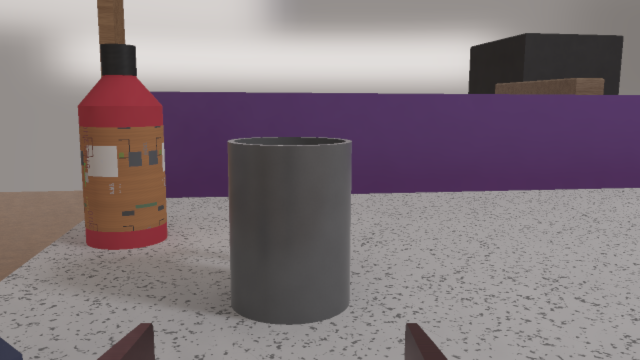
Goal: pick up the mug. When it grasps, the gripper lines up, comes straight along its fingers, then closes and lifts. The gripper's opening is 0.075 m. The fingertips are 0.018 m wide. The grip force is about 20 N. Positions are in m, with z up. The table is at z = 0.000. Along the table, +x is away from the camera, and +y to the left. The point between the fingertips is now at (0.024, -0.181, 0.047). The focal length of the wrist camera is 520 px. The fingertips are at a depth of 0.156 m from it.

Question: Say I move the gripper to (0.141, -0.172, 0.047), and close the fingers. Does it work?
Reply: No

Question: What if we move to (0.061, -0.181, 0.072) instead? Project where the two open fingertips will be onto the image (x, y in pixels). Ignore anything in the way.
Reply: (183, 238) and (390, 238)

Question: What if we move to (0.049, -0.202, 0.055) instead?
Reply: (238, 294) and (456, 294)
